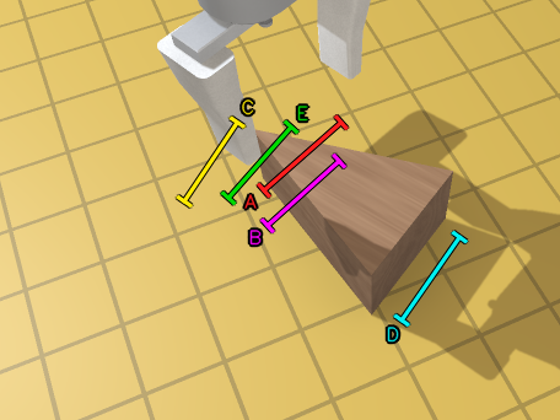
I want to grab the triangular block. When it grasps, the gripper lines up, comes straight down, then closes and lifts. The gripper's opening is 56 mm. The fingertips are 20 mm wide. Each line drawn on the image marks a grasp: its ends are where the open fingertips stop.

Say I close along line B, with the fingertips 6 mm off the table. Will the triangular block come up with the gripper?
Yes.
